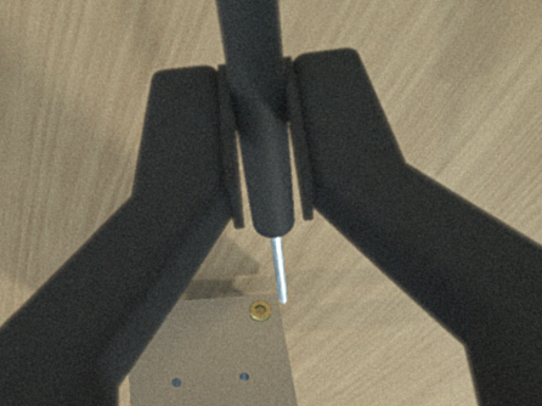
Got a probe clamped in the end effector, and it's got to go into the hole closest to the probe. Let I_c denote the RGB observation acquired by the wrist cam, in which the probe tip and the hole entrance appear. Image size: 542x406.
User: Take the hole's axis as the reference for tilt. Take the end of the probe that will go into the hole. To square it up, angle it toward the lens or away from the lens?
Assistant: Toward the lens
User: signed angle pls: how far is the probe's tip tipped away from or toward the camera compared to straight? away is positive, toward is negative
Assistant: +3°
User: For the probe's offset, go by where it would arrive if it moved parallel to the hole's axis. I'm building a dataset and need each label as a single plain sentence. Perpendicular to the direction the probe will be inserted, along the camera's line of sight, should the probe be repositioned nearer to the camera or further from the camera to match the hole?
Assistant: It should be repositioned nearer to the camera.
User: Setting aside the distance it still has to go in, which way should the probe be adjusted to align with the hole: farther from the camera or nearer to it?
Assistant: Nearer
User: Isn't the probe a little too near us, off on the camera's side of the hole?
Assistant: No
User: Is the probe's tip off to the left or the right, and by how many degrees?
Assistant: The right, 8°
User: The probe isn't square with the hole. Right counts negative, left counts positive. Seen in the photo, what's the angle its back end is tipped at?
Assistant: 8°
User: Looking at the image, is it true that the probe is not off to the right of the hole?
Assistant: No
